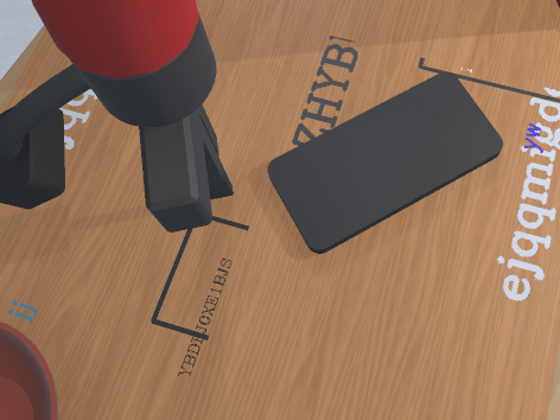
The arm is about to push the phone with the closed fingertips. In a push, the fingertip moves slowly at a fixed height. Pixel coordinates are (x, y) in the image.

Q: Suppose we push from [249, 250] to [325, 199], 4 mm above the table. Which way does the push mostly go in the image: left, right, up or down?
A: right

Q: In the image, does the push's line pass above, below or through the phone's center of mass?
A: Through it

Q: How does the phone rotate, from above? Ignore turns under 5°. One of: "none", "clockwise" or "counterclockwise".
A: none
